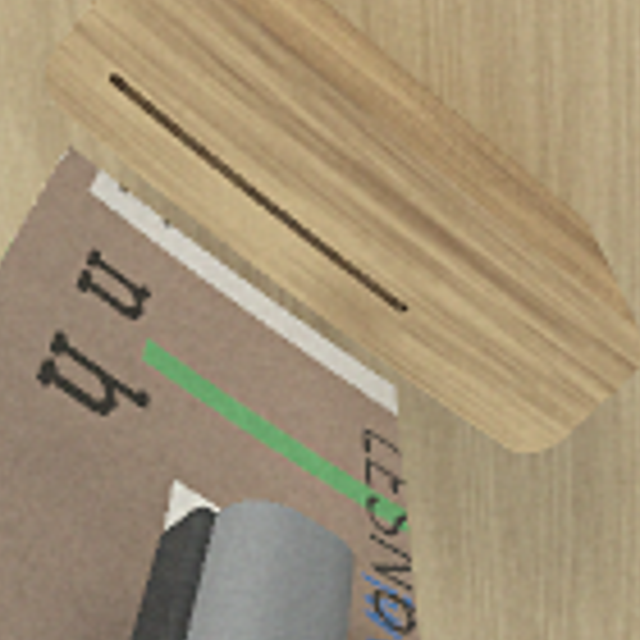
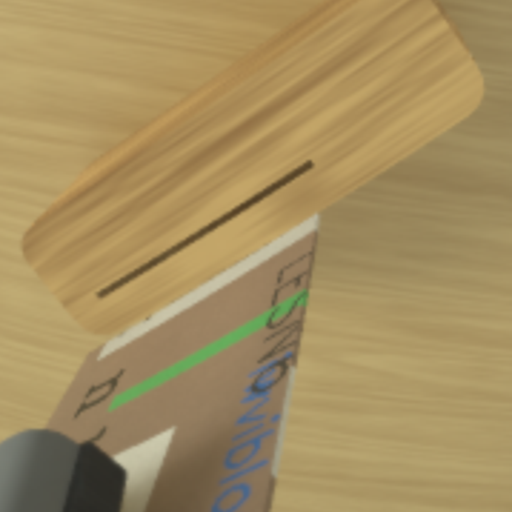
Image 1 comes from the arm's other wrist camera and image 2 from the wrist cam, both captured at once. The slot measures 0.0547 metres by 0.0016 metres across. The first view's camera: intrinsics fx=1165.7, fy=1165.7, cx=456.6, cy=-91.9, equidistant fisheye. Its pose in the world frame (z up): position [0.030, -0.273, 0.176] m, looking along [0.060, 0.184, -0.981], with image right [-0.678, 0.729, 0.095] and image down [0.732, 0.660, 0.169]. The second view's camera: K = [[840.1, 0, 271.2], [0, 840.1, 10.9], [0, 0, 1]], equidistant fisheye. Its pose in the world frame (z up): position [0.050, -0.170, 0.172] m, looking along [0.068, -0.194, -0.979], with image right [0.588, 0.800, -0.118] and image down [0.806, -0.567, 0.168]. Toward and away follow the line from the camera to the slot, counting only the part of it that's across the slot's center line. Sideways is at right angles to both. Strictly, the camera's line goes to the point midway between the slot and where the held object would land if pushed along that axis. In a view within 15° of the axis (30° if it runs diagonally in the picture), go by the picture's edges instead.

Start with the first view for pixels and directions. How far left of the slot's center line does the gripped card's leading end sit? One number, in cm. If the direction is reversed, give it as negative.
0.2

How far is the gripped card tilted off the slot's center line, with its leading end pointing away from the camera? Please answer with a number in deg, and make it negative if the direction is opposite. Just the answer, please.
0

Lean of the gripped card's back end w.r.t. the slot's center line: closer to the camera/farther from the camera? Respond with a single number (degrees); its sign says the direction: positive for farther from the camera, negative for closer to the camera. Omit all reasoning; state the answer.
0

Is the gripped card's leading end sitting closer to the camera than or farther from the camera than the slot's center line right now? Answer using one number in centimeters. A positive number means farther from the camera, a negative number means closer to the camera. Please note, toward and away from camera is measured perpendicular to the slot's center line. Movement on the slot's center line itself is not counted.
0.4

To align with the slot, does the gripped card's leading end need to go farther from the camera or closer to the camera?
closer

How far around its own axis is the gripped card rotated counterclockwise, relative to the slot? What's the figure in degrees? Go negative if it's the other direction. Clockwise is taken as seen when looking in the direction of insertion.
1

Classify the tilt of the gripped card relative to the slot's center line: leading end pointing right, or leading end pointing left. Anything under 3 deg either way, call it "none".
none

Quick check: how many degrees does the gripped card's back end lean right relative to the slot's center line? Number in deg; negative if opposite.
0

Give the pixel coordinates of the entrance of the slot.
[262, 200]

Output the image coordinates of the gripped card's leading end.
[234, 275]

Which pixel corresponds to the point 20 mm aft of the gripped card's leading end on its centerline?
[220, 356]

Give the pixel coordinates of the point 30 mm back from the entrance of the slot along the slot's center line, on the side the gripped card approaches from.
[246, 302]

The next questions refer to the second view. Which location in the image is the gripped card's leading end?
[197, 290]

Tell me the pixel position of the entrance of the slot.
[198, 235]

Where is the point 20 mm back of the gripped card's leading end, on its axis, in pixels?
[172, 349]

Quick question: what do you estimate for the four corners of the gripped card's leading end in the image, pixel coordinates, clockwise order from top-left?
[94, 349], [311, 216], [314, 220], [97, 352]

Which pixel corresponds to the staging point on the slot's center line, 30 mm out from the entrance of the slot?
[162, 310]

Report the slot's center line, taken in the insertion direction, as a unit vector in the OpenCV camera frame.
[0.12, -0.17, 0.98]

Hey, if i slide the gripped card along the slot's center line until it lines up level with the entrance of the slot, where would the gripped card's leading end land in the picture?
[213, 251]

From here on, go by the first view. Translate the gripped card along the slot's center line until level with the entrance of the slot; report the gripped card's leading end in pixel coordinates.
[243, 223]

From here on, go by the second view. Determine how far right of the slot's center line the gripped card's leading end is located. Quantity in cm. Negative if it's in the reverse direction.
0.4
